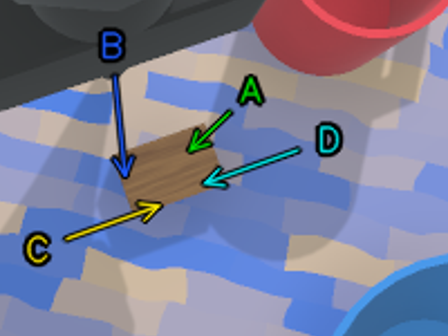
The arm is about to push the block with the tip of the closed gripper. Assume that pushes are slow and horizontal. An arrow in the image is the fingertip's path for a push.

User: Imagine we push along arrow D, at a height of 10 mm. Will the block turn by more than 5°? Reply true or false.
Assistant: true
